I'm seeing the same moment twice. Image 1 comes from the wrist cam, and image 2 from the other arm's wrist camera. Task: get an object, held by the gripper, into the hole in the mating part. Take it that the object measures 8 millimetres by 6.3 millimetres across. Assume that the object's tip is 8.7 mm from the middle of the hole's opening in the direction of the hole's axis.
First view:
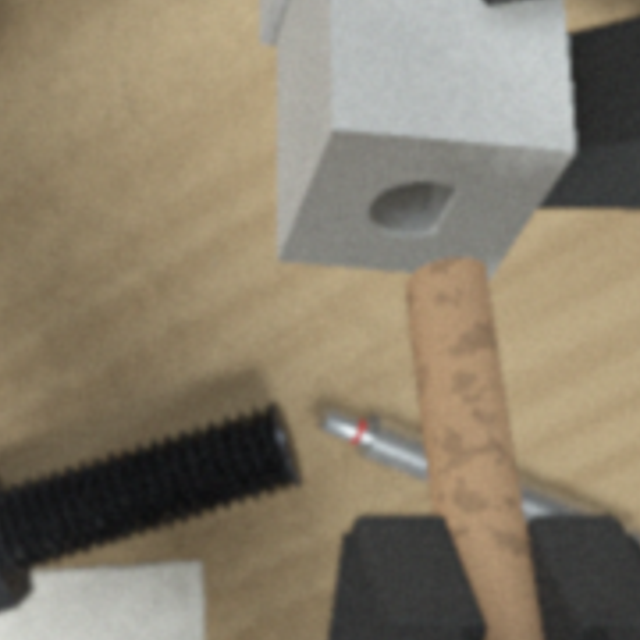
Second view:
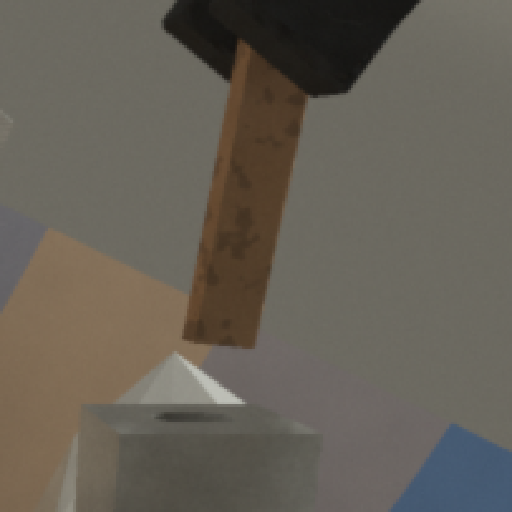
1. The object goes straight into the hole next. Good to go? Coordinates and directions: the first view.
No. Swing the object's rear end 4° left and 4° away from the camera, pivoting on its tip. Roll it 2° counterclockwise, as seen from its rear end. Move the object 2.6 mm left and 0.7 mm away from the camera. Then slide it straight in.
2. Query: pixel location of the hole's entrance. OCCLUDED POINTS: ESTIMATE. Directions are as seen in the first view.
(416, 209)
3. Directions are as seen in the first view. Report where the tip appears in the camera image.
(448, 284)
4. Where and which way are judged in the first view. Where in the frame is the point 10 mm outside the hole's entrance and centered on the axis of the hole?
(420, 302)
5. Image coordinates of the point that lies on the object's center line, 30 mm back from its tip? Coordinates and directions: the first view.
(489, 576)
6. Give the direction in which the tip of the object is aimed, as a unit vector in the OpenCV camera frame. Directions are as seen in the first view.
[-0.01, -0.90, 0.43]
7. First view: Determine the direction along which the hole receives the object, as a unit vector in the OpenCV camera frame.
[0.05, -0.94, 0.34]
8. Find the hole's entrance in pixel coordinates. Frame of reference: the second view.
(192, 417)
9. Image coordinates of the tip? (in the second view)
(218, 343)
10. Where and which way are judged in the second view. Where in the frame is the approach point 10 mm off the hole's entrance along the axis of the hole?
(199, 330)
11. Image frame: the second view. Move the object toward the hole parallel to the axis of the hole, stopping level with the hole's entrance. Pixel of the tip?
(211, 420)
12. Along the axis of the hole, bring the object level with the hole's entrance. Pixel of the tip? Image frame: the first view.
(445, 202)
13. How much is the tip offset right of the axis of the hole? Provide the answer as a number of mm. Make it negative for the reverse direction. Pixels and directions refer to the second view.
2.1
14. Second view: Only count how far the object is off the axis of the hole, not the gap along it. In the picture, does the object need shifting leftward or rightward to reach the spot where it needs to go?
It needs shifting leftward.
